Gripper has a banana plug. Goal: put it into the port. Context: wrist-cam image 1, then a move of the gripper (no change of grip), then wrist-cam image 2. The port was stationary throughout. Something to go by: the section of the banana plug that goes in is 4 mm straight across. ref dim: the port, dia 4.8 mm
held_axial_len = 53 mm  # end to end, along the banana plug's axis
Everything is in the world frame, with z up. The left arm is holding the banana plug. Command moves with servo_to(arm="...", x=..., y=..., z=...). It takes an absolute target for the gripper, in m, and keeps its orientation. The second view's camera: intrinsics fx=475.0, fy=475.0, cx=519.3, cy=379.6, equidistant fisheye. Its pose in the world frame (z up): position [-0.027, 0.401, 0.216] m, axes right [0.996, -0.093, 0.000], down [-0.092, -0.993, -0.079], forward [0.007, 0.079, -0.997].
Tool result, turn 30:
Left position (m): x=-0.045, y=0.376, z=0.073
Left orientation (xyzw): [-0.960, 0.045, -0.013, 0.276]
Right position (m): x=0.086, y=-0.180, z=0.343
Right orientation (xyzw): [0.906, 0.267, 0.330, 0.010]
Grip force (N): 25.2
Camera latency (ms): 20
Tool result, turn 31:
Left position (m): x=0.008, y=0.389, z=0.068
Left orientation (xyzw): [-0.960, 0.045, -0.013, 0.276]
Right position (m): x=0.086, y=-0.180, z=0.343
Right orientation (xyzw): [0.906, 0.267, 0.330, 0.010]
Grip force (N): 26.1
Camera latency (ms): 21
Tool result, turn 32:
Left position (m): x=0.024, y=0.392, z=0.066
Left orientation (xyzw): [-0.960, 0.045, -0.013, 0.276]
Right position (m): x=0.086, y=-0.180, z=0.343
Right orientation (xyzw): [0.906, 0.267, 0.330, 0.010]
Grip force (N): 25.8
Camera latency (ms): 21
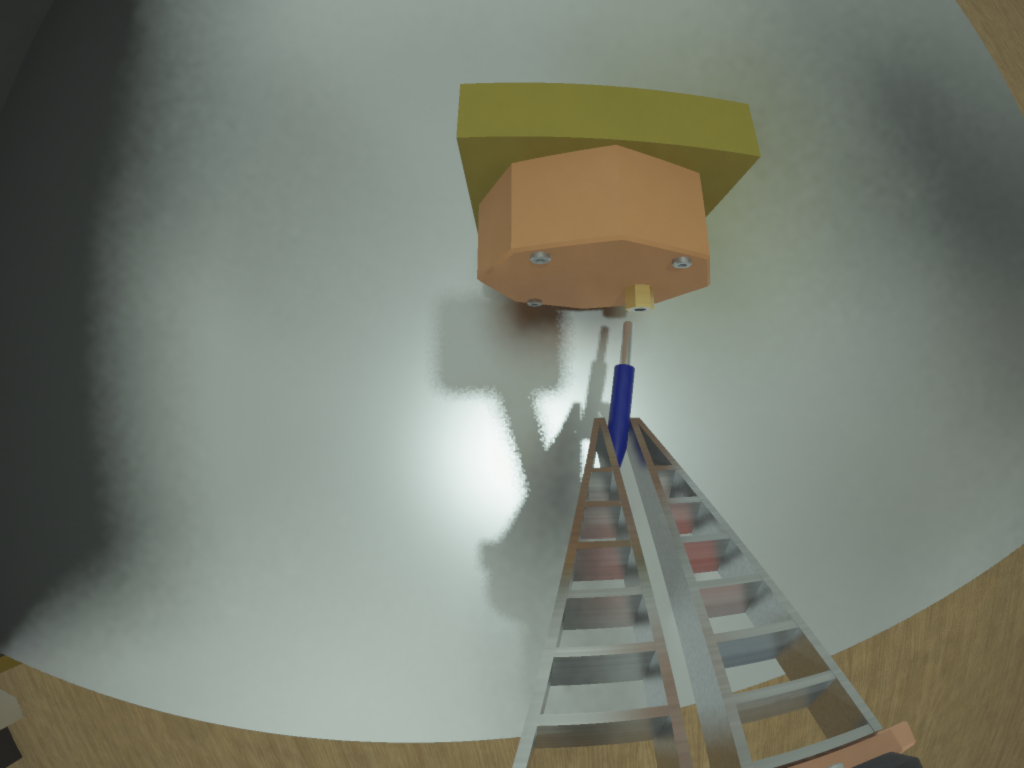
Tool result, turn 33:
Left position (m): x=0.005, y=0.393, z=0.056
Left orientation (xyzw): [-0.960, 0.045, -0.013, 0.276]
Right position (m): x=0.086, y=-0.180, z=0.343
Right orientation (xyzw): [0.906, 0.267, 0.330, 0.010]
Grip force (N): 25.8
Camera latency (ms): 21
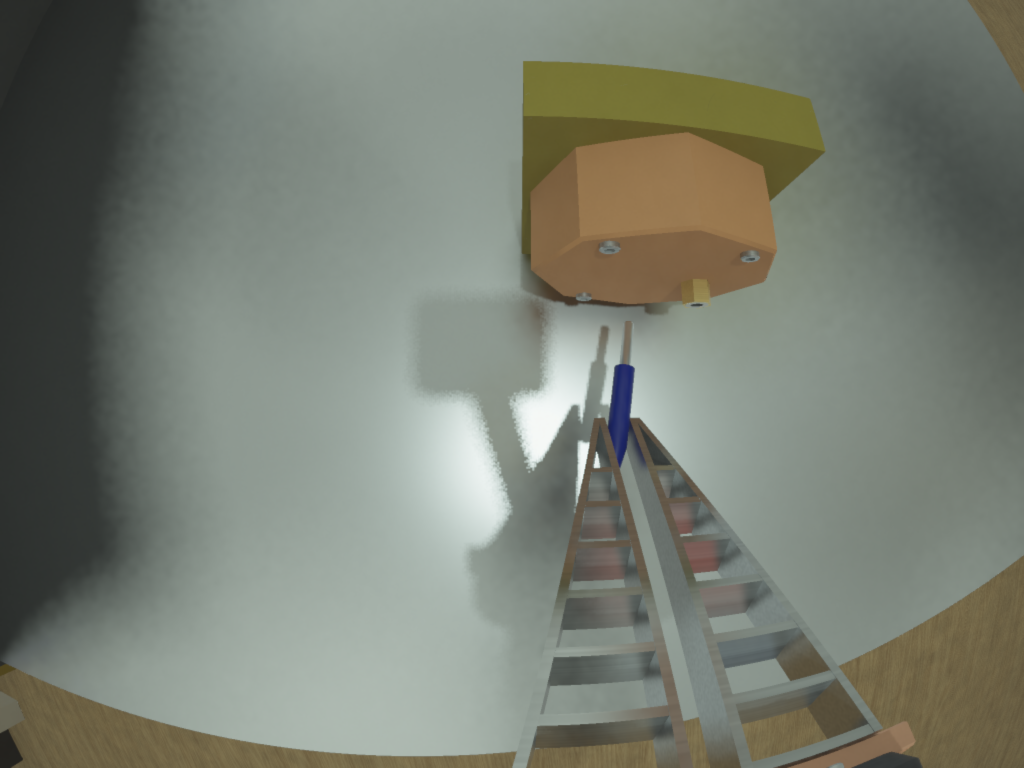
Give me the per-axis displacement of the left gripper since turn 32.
x=-0.019, y=0.001, z=-0.010
